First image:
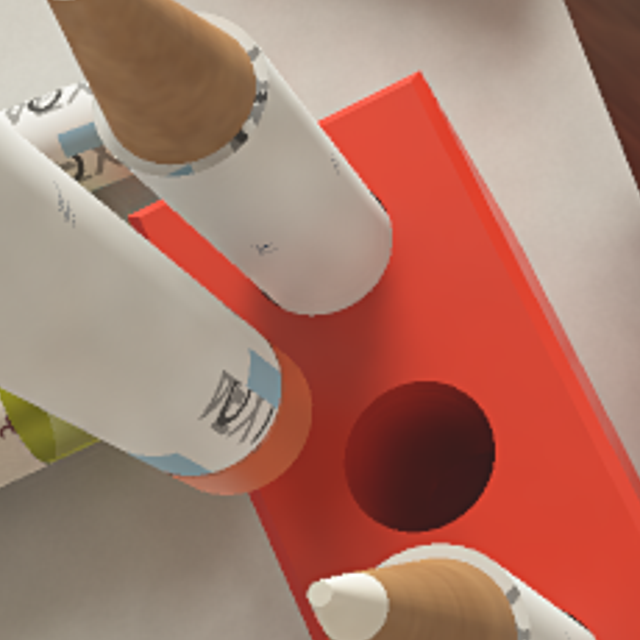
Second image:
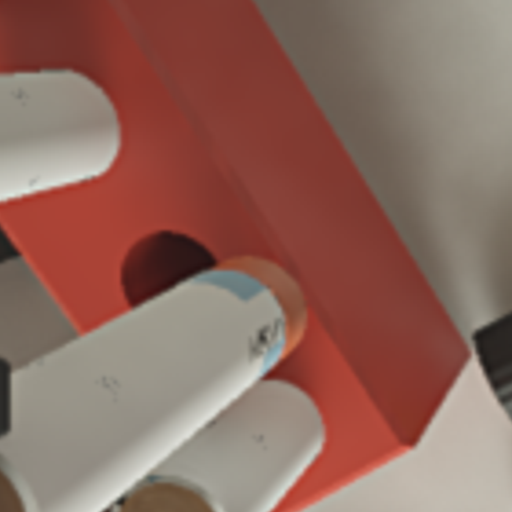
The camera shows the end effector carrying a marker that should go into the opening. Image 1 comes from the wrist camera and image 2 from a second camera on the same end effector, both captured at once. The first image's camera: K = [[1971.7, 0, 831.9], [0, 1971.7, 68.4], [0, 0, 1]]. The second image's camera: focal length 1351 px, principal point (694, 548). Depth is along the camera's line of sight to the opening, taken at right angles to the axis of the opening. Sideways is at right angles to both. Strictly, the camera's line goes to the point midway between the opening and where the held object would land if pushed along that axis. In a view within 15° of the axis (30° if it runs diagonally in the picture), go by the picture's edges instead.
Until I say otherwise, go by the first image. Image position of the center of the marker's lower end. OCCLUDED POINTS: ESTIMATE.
(238, 419)

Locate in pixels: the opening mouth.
(419, 455)

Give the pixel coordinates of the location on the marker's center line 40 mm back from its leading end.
(58, 300)

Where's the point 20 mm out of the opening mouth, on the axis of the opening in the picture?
(367, 410)

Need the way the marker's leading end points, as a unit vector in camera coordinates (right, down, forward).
[0.01, 0.36, 0.93]

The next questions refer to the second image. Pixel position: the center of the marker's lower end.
(255, 308)

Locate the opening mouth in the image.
(173, 283)

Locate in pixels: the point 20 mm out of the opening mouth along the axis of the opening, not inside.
(113, 314)

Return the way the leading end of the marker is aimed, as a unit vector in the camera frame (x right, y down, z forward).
[-0.01, -0.36, 0.93]

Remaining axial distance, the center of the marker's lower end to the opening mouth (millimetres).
9.9 mm

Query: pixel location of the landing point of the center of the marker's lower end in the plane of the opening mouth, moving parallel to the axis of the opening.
(277, 293)

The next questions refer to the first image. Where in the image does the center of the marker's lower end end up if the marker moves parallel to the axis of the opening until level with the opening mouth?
(271, 441)

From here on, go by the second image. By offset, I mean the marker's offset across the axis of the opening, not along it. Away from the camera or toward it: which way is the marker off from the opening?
toward

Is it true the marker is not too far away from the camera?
Yes

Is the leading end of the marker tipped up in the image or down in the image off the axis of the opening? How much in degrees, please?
0.0 deg

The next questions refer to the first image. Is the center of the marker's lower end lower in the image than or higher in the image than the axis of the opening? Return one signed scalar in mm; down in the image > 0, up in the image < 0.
-1.3

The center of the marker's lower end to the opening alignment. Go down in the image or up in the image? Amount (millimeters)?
Down, 1.3 mm
